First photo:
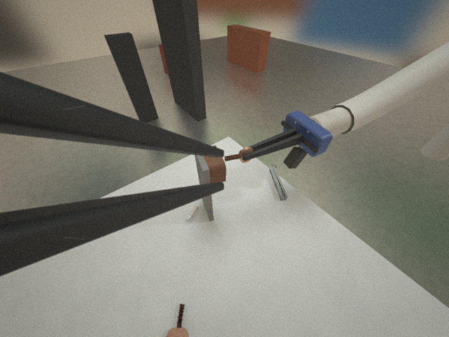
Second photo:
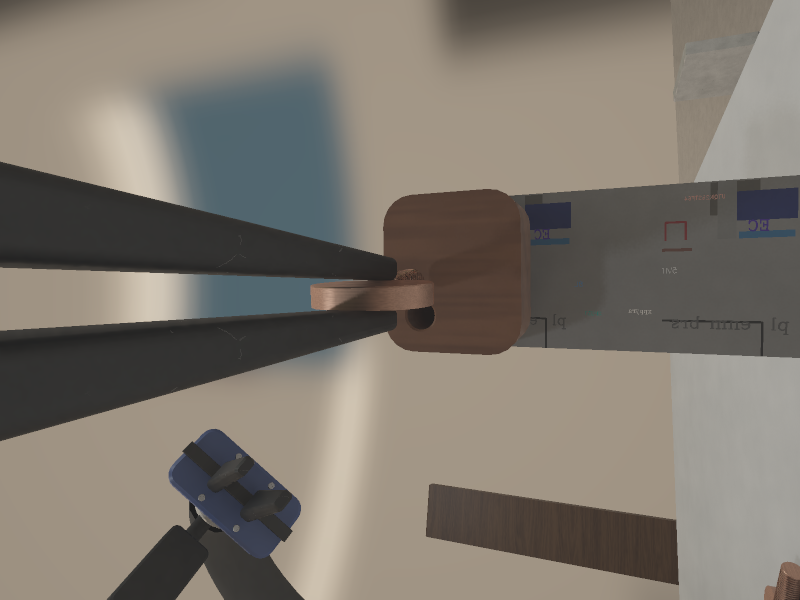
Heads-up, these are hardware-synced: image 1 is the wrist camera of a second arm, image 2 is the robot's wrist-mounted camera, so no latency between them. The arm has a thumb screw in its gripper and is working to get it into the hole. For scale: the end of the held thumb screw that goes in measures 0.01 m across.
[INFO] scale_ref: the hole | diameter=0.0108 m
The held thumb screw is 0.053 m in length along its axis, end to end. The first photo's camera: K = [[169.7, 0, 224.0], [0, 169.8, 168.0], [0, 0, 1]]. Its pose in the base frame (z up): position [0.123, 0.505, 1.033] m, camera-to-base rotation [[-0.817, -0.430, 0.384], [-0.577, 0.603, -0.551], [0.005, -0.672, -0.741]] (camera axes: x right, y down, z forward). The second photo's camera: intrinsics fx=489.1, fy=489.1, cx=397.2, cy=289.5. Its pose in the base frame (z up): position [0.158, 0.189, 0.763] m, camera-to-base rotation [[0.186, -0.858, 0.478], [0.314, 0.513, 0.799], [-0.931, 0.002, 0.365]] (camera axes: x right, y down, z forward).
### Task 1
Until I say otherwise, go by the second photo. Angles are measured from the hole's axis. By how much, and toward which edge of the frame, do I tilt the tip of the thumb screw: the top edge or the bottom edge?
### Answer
3° toward the bottom edge

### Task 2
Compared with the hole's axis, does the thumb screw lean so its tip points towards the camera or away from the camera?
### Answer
Away

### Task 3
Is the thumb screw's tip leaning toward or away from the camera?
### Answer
It's leaning away from the camera.
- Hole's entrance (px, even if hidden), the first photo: (223, 164)
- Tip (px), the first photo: (225, 158)
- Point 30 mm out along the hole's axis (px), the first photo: (239, 160)
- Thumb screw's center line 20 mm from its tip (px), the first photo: (235, 156)
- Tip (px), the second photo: (411, 282)
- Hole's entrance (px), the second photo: (420, 315)
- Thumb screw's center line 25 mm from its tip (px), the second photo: (389, 288)
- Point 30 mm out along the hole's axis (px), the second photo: (389, 324)
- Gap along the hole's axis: 8.5 mm
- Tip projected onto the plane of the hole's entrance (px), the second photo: (419, 281)
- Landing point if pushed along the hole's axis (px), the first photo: (220, 160)

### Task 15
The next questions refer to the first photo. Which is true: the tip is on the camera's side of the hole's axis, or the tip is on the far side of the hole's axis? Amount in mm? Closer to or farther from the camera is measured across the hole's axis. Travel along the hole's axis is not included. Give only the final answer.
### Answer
8.4 mm to the far side

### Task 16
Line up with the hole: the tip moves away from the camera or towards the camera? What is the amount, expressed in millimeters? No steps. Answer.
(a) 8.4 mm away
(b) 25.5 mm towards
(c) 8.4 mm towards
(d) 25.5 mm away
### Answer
c

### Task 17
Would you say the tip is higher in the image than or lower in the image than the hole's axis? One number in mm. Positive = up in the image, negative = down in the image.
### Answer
9.3
